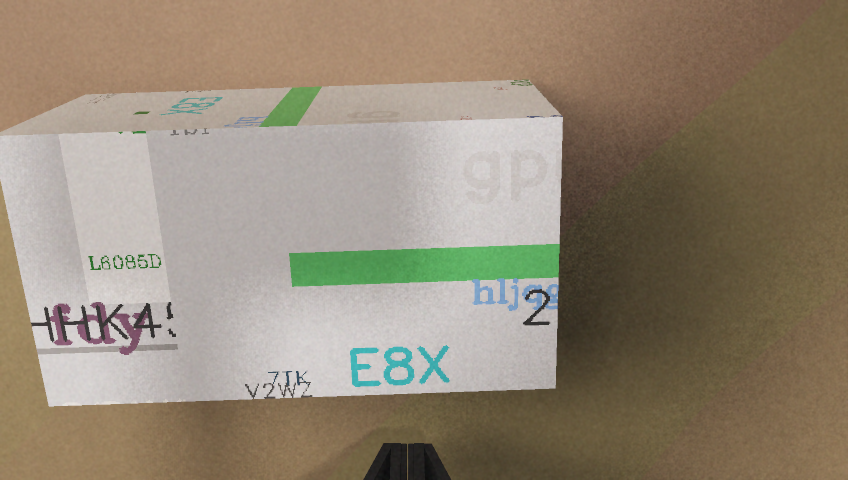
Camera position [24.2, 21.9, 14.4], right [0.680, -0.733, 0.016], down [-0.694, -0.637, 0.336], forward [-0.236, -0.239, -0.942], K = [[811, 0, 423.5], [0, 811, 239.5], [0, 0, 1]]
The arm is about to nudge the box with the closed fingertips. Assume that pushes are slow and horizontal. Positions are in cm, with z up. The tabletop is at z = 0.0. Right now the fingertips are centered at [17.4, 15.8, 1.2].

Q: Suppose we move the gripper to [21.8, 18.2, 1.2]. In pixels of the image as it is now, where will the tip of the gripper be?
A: [479, 215]

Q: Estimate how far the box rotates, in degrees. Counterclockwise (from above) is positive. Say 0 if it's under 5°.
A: 31
